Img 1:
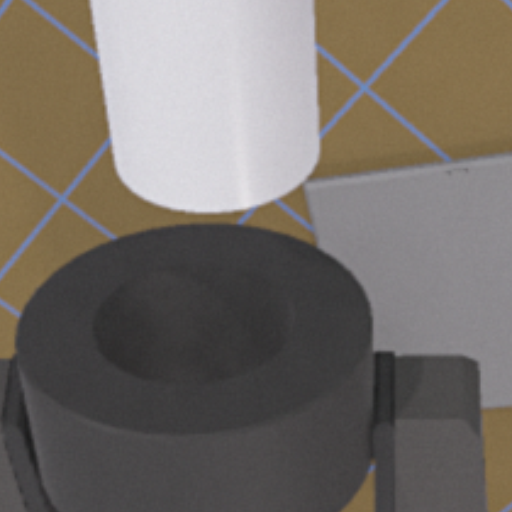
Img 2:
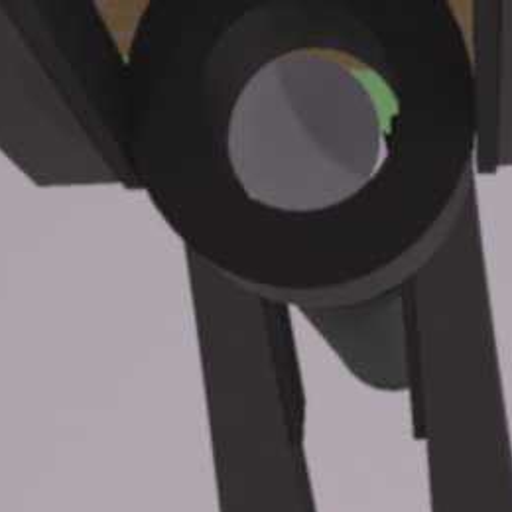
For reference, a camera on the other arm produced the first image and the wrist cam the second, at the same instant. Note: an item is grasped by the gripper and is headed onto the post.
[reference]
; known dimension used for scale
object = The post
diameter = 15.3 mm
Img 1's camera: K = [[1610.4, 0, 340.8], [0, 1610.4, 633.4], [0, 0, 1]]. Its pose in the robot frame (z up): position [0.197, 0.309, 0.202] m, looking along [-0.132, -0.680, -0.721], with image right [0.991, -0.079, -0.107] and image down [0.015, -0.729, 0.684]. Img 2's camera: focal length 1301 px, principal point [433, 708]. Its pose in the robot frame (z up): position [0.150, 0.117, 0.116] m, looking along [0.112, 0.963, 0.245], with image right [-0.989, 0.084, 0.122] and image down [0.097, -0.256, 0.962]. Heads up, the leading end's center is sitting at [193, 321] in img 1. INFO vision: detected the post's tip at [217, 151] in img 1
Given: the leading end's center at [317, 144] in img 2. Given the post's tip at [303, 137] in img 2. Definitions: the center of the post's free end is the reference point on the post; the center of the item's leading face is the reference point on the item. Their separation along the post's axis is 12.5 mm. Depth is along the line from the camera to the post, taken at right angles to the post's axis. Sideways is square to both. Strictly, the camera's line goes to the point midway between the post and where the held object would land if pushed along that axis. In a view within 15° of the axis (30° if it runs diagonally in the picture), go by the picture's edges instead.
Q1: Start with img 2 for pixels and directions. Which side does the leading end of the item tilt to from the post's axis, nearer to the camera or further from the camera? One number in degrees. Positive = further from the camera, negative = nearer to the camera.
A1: 2
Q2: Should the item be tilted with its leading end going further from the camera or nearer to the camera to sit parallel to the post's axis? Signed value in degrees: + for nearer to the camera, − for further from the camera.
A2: 2
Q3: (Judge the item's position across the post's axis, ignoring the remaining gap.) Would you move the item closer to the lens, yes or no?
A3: No
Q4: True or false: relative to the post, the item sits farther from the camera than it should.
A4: False
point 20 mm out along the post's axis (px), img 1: [237, 360]
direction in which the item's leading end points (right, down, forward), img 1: [-0.02, -0.68, -0.73]
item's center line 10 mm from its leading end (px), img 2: [303, 114]
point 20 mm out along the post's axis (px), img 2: [273, 68]
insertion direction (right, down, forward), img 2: [0.03, -0.15, 0.99]
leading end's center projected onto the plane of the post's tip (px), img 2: [332, 179]
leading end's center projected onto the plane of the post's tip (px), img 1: [177, 184]
